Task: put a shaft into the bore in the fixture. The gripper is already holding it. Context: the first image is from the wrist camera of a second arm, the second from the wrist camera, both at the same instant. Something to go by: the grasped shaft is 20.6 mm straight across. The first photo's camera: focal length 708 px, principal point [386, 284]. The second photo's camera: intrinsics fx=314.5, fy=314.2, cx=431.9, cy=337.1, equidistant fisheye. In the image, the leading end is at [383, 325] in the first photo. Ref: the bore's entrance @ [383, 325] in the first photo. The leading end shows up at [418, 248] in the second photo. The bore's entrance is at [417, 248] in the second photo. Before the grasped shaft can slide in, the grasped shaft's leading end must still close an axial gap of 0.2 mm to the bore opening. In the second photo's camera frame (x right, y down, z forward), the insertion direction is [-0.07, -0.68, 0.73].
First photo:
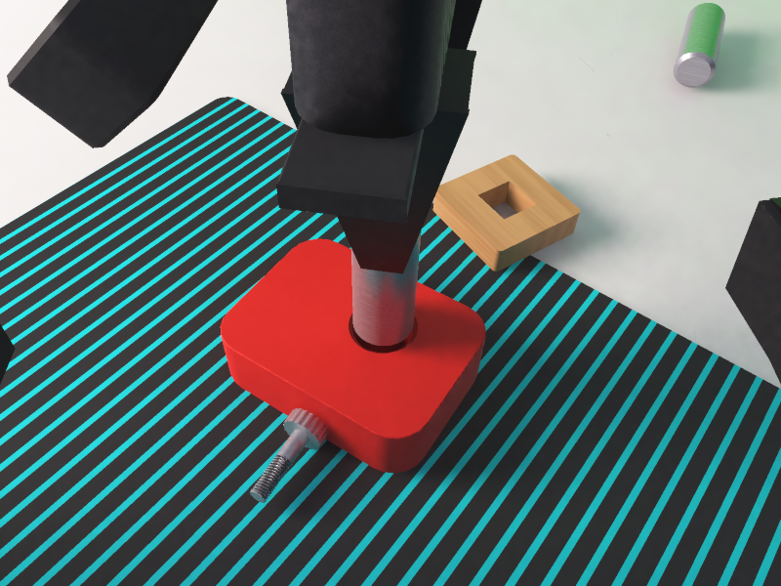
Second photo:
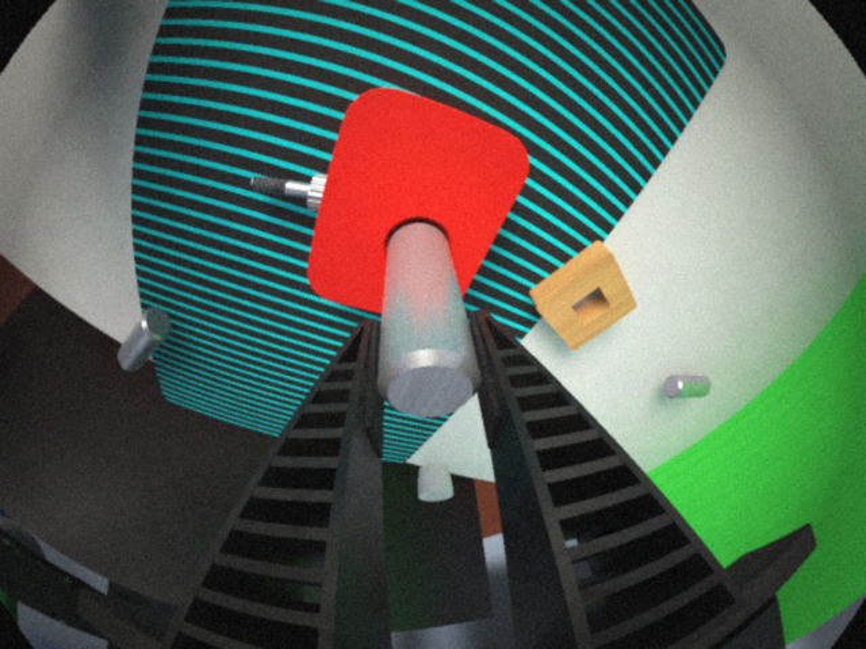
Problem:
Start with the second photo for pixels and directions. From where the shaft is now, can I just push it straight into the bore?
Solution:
Yes. It's lined up and straight, so push it straight in.
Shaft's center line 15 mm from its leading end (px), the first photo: [384, 296]
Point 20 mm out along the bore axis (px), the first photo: [384, 287]
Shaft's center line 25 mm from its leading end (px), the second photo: [421, 288]
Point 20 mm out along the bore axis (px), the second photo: [420, 278]
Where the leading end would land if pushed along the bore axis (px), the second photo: [418, 248]
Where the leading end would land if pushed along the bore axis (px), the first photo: [383, 325]
